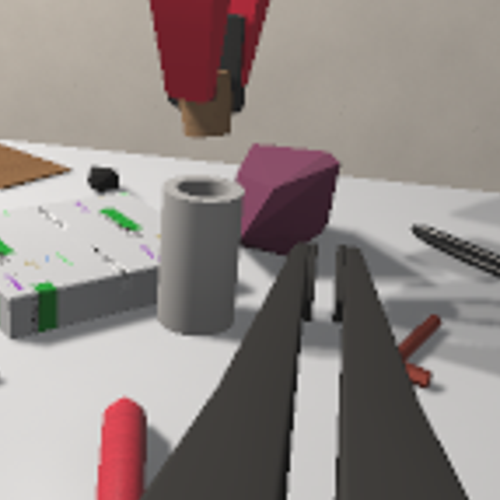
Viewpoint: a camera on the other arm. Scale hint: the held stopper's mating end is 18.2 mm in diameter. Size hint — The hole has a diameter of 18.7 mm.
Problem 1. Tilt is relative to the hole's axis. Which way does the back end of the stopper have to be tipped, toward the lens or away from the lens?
Toward the lens
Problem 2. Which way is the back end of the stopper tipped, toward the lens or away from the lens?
Away from the lens
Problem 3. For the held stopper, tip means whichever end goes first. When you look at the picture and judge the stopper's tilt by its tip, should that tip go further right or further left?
The tip should go further left.
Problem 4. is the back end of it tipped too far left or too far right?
left
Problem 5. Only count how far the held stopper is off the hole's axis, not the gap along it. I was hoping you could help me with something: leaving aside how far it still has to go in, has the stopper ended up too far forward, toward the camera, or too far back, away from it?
back
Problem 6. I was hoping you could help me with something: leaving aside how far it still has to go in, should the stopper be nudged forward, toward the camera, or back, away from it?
forward
